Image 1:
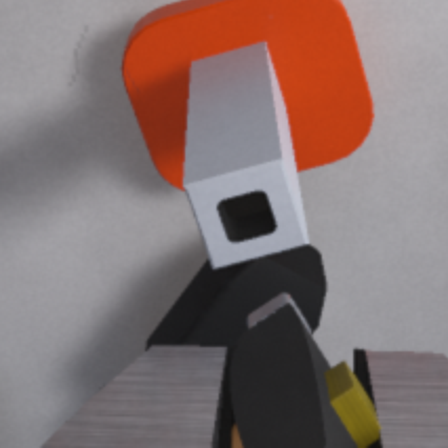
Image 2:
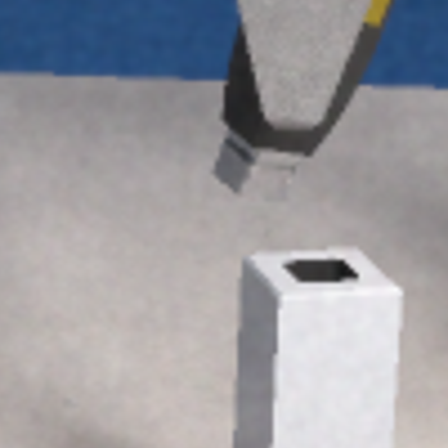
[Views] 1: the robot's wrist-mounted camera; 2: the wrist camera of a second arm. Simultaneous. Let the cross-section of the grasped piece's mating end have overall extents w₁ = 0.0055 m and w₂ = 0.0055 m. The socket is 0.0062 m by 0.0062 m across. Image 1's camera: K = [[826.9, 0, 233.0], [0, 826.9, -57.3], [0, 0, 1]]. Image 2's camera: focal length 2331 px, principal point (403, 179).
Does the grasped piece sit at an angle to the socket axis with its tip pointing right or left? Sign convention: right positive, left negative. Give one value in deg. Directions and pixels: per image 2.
-18
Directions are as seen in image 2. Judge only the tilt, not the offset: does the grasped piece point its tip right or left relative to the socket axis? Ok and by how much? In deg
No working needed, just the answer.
18° left
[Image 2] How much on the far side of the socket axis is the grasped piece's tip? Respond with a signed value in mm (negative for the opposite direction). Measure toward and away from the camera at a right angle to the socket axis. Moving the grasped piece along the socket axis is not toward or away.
-3.4
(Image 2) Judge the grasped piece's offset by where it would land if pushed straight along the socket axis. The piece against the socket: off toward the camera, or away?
toward the camera
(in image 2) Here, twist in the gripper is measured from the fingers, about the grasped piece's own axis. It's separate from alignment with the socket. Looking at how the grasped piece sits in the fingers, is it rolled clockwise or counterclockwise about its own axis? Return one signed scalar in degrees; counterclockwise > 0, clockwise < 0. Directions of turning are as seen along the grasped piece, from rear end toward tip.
32
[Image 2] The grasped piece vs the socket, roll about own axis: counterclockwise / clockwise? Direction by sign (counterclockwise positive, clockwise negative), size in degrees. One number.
15
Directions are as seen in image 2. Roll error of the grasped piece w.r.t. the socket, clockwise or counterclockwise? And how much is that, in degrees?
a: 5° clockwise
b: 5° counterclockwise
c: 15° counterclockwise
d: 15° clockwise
c
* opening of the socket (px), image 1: (247, 216)
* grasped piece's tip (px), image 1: (278, 324)
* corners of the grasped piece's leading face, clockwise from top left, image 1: (244, 316), (286, 289), (312, 331), (270, 359)
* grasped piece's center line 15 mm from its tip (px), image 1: (293, 394)
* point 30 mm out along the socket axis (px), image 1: (260, 433)
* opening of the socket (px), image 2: (321, 270)
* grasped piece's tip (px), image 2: (247, 187)
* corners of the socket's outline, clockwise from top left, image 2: (279, 261), (341, 257), (362, 279), (299, 283)
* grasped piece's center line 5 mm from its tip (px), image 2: (266, 138)
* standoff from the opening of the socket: 9.0 mm
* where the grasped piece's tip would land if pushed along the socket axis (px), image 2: (243, 279)
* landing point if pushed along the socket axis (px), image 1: (272, 269)
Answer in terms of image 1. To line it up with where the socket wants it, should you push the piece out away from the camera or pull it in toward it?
Pull in
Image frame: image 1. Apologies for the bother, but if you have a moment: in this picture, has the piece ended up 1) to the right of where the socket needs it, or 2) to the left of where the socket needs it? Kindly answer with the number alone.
1
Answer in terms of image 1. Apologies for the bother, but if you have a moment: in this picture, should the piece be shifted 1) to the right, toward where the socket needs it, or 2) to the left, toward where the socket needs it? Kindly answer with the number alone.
2
